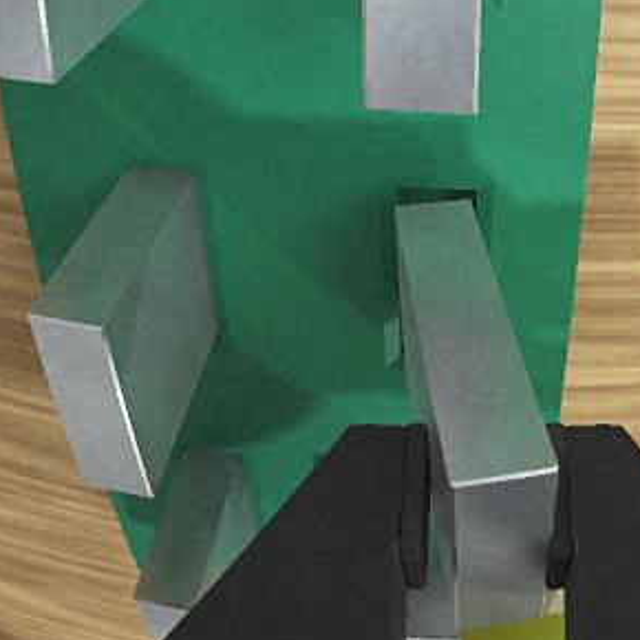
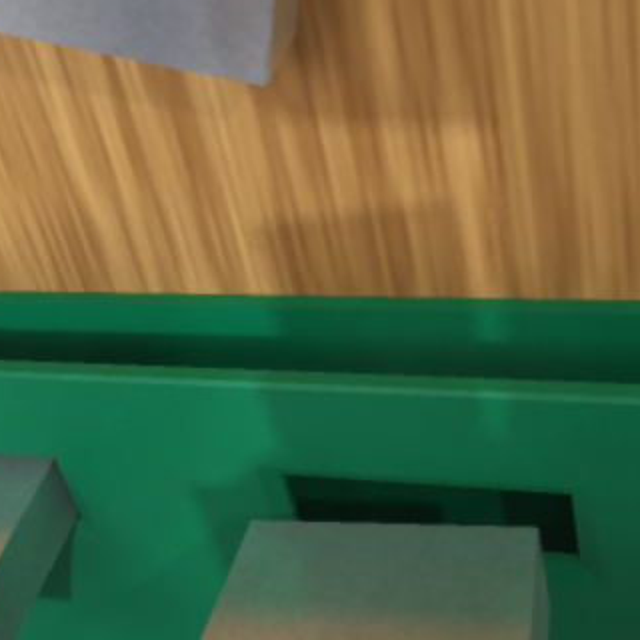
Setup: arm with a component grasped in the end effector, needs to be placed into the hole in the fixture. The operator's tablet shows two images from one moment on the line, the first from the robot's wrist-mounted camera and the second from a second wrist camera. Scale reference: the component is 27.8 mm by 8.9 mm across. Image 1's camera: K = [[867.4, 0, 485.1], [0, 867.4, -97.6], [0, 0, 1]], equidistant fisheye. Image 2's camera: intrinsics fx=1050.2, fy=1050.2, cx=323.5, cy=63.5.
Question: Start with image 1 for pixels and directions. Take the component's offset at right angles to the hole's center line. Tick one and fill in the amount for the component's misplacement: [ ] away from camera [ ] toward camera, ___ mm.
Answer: Toward camera, 2 mm
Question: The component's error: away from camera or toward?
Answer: Toward the camera.
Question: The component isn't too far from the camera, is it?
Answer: No, it isn't.
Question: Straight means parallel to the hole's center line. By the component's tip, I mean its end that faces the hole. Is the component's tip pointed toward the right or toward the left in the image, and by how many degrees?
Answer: Toward the left, 11.2°
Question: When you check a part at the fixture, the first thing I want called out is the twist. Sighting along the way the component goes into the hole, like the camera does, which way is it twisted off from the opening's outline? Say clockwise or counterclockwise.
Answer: counterclockwise
